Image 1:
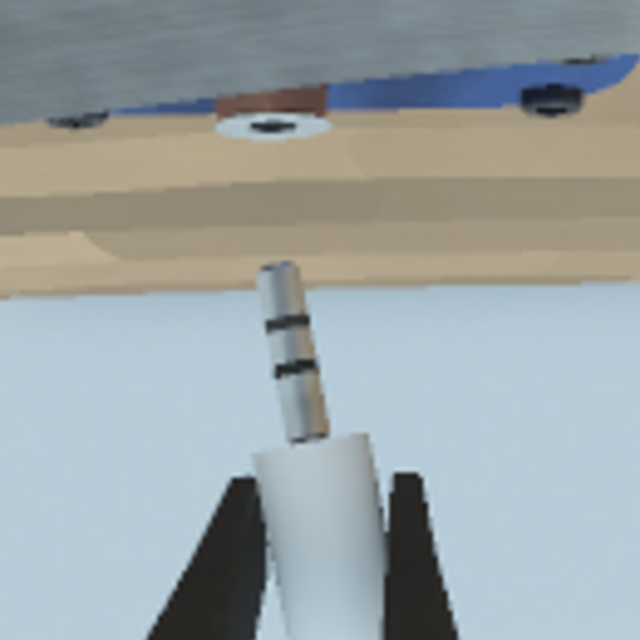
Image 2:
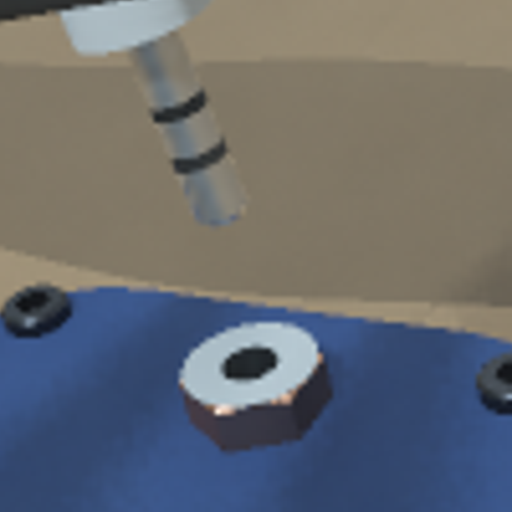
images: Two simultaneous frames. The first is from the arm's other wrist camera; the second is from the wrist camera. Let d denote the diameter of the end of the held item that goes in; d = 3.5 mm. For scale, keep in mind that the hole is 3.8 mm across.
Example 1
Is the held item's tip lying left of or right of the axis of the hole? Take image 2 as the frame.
Right

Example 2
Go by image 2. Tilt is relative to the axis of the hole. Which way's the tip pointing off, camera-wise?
Toward the camera.

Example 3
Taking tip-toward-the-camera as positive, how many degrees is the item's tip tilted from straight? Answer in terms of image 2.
6 degrees

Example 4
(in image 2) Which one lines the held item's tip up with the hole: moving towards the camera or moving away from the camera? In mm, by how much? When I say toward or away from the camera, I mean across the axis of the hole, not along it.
Towards, 1.1 mm

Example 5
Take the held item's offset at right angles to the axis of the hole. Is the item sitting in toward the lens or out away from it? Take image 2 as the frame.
out

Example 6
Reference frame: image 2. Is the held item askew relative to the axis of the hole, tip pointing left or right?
Right

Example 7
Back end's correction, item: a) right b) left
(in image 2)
a
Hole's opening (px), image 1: (272, 126)
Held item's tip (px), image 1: (276, 265)
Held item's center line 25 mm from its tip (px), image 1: (337, 584)
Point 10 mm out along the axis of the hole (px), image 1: (274, 254)
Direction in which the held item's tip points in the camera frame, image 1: [-0.19, -0.98, 0.00]
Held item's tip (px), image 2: (224, 216)
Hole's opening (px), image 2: (249, 364)
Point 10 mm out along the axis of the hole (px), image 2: (216, 237)
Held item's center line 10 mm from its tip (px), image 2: (167, 76)
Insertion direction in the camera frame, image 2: [0.19, 0.92, 0.35]
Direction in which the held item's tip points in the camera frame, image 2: [0.33, 0.91, 0.26]
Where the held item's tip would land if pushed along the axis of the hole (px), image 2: (259, 351)
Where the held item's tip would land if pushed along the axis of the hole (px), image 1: (273, 130)

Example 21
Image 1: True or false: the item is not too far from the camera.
False

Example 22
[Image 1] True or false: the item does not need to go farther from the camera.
True
